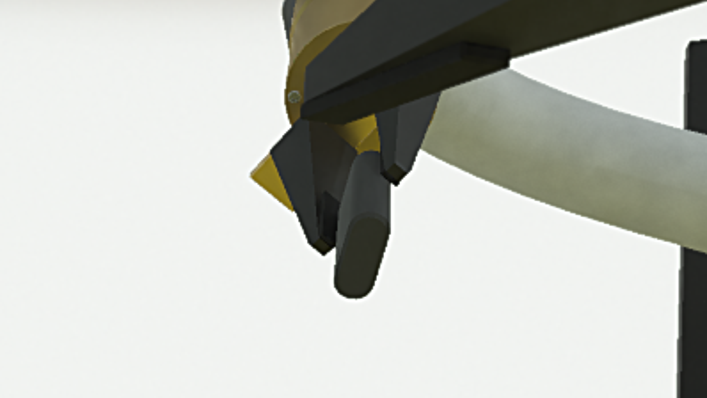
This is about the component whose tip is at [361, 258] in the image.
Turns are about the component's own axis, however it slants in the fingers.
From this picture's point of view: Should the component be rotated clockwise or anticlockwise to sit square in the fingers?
clockwise
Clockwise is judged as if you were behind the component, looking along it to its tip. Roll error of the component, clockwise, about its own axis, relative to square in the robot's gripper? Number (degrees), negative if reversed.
28
